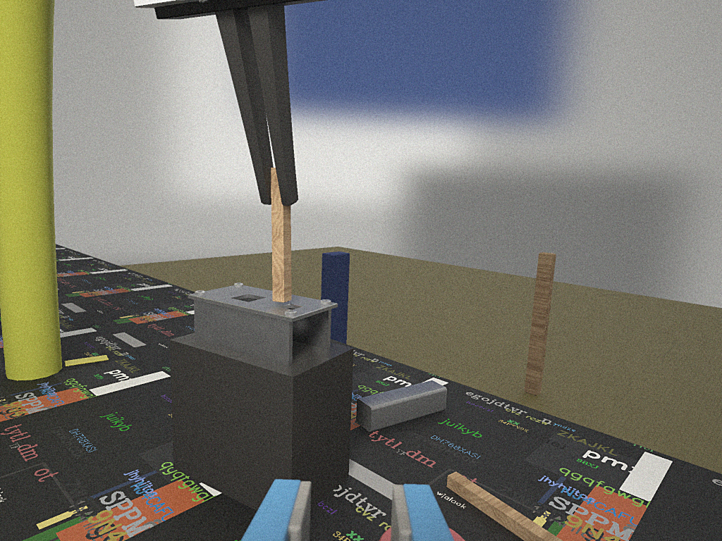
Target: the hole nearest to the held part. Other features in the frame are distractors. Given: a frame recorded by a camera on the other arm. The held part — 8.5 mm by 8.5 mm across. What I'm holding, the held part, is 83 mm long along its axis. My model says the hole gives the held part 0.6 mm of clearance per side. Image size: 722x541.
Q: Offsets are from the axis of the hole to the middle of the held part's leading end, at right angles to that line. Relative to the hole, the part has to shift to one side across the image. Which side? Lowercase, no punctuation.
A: right
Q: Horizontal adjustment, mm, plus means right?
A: 5.6 mm
